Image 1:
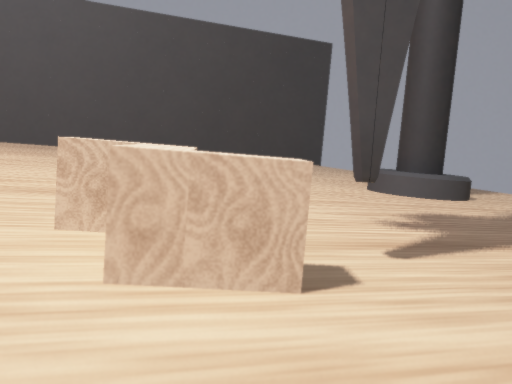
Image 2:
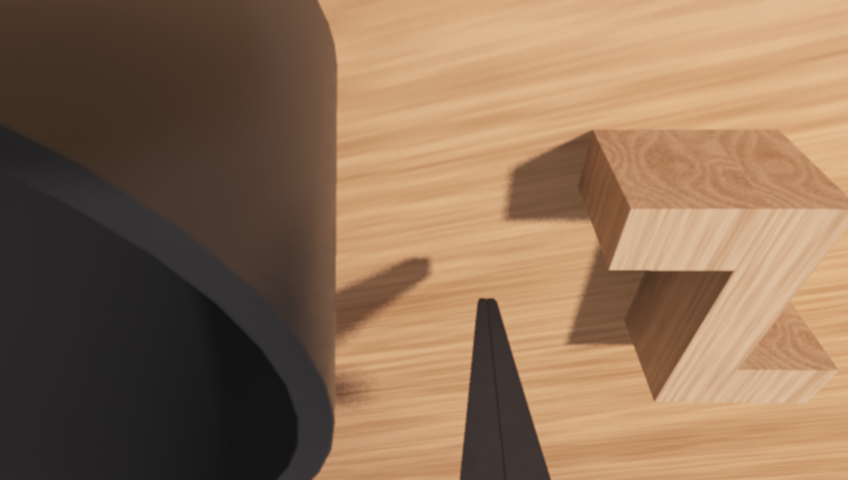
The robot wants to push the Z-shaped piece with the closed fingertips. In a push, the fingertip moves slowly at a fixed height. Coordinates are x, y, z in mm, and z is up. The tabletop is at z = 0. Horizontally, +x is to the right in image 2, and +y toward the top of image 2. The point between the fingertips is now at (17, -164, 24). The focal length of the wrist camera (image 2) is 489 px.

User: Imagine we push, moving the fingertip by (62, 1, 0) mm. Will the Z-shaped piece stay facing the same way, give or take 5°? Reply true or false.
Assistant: true

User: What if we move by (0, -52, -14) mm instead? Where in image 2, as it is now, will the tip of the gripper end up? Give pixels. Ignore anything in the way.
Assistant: (469, 372)

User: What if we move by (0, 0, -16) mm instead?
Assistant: (480, 261)

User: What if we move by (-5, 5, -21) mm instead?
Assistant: (462, 233)

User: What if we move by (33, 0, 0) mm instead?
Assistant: (616, 306)

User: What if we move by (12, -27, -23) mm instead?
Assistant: (510, 305)

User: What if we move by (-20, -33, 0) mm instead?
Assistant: (408, 378)

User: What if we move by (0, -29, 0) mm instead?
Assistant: (476, 370)
